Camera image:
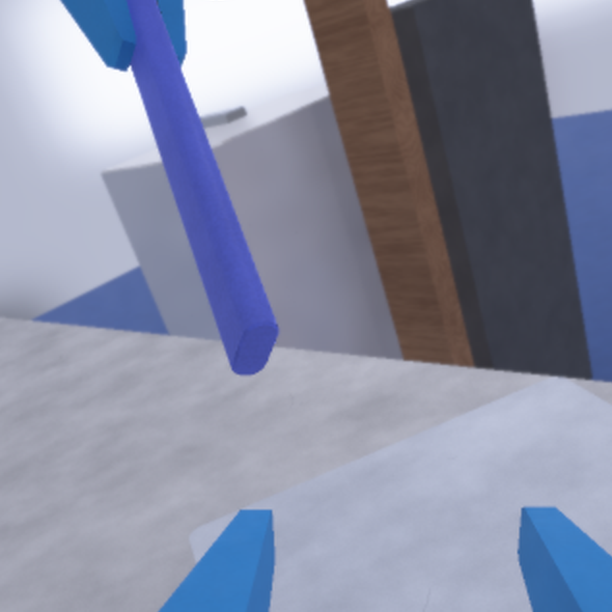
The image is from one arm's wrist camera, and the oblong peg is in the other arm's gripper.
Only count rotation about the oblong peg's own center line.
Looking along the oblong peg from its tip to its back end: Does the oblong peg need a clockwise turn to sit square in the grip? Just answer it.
Yes

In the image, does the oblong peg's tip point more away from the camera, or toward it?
Toward

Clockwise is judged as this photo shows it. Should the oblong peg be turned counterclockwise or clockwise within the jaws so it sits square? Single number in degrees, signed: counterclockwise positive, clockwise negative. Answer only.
-8

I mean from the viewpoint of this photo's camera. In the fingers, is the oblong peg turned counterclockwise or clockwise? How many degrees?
Counterclockwise, 8°
